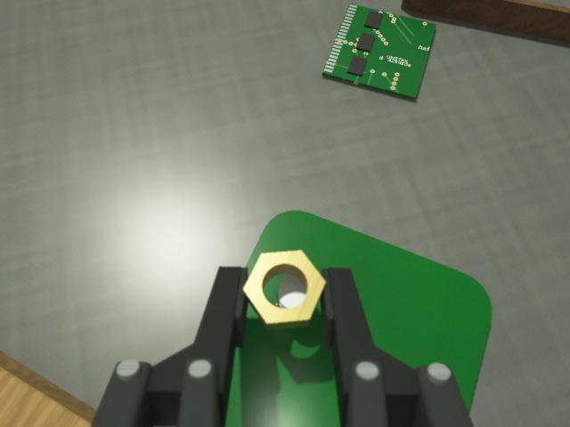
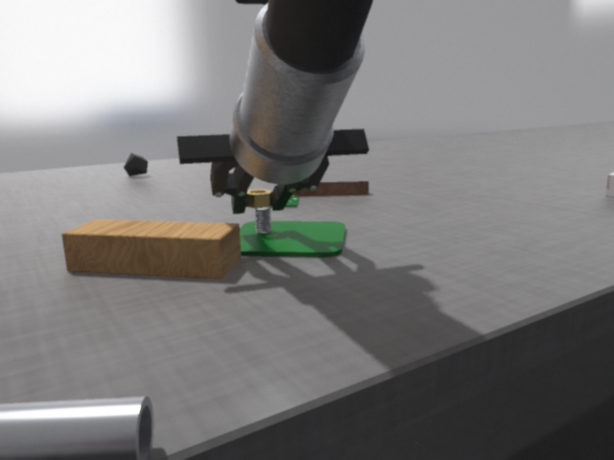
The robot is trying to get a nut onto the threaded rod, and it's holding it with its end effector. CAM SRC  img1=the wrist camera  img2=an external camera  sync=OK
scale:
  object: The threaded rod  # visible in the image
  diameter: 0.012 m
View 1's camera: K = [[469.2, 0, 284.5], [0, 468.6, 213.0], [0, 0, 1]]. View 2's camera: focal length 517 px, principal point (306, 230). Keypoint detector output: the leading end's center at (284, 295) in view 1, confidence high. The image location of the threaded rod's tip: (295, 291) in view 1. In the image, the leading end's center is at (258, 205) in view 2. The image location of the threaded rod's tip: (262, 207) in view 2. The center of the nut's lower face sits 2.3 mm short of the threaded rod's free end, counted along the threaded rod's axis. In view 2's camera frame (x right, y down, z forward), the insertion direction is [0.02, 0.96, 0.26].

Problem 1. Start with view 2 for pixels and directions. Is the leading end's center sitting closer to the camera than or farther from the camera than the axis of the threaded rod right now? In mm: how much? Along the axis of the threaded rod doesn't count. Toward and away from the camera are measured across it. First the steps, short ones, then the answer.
View 2: leading end at (258, 205), threaded rod at (262, 207)
View 1: leading end at (284, 295), threaded rod at (295, 291)
Let g be the gap along the axis, d the offset away from view 2's camera, and s the offset to the right in view 2
s ≈ -3.0 mm
In view 2 it looks 1.8 mm out along the axis: 0.98 g + 0.22 d = 1.8
In view 1 it looks -1.3 mm out along the axis: 0.26 g + 0.96 d - 0.1 s = -1.3
Solving: g = 2.4 mm, d = -2.3 mm
Answer: closer, 2.3 mm
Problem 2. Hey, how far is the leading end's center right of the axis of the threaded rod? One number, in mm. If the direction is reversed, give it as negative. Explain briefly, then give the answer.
Leading end at (258, 205), threaded rod at (262, 207)
Gap along the axis ≈ 2.3 mm
Pushed straight on, it lands at (258, 208)
Its miss has a component of 4.1 px left
Scale that way ≈ 1.35 px/mm
Offset = 4.1 / 1.35 = 3.0 mm
Answer: -3.0
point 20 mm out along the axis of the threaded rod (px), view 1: (297, 271)
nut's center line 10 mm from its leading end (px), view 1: (284, 285)
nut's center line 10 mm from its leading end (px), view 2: (258, 192)
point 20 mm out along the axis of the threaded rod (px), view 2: (261, 181)
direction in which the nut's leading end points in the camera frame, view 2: [0.01, 0.96, 0.26]
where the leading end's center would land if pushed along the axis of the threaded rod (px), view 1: (284, 297)
